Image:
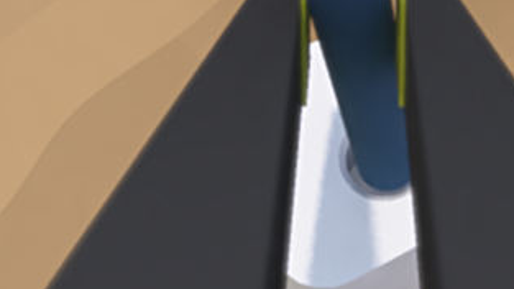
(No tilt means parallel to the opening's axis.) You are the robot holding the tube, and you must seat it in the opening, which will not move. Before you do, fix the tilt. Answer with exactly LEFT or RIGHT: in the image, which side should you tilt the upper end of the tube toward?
RIGHT
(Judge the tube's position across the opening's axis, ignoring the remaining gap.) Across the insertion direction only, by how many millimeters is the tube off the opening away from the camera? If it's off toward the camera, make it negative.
-1.3 mm
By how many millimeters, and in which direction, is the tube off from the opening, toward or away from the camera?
1.3 mm toward the camera
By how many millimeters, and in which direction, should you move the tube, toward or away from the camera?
1.3 mm away from the camera
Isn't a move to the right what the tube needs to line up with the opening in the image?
No
